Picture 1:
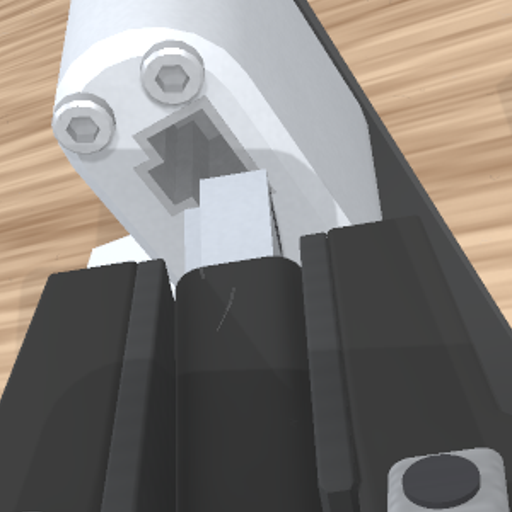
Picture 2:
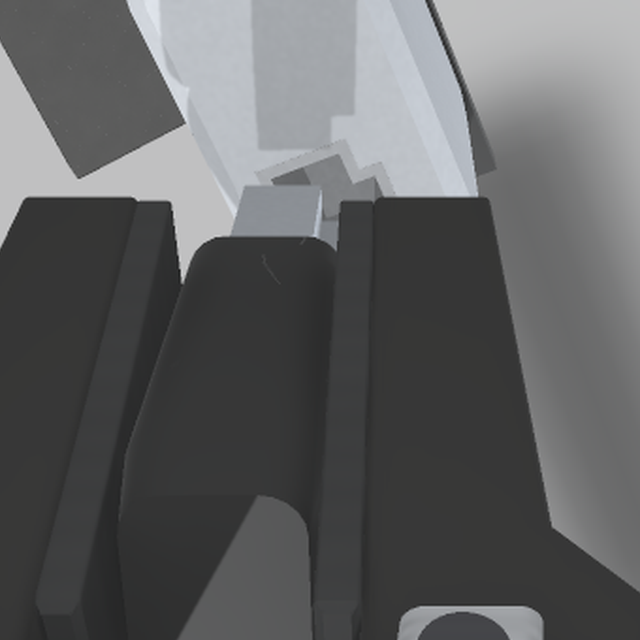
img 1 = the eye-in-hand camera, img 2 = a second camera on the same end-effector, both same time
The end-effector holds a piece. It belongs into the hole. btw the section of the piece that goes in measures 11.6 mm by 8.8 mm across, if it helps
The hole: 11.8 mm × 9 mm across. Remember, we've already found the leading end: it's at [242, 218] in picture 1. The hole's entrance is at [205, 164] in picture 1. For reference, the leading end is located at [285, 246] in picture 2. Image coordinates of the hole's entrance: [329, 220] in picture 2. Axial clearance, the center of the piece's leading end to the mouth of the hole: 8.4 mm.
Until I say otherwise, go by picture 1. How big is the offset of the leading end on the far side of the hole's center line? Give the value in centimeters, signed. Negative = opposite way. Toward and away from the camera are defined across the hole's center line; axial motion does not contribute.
0.08
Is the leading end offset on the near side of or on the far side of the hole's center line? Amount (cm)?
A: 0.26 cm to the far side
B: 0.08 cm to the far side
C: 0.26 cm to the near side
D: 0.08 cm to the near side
B
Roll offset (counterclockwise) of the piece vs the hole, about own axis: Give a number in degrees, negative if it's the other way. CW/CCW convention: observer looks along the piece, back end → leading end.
-22
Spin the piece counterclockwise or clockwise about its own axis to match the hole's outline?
counterclockwise
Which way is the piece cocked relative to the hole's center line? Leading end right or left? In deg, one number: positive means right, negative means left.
-1
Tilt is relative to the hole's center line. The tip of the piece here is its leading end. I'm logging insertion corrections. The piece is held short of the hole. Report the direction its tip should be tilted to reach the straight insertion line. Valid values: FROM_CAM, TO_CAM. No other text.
FROM_CAM
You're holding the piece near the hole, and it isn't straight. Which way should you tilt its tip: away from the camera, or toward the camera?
away
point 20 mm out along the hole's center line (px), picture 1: [204, 286]
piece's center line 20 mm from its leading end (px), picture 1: [251, 357]
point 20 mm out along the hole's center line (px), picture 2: [321, 324]
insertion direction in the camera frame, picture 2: [-0.02, -0.47, 0.88]
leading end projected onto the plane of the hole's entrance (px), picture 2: [291, 206]
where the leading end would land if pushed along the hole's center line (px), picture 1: [241, 170]
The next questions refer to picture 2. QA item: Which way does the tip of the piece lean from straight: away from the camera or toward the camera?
The tip leans 2° away from the camera.
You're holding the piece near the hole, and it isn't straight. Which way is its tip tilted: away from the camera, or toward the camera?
away
